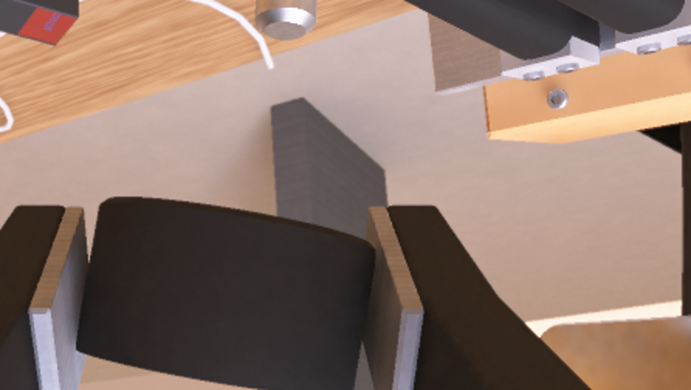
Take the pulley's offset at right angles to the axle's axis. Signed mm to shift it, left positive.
-4.8 mm

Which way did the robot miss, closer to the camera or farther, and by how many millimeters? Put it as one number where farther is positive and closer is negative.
+7.0 mm

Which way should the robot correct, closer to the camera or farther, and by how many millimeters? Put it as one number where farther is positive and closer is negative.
-7.0 mm

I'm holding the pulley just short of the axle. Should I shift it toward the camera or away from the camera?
I should shift it toward the camera.

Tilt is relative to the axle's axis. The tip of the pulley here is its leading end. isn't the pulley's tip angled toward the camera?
yes

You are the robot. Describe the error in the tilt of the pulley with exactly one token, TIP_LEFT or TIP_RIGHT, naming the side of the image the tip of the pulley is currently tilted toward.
TIP_RIGHT

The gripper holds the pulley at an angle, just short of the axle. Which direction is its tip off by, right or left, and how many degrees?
Right, 7 degrees
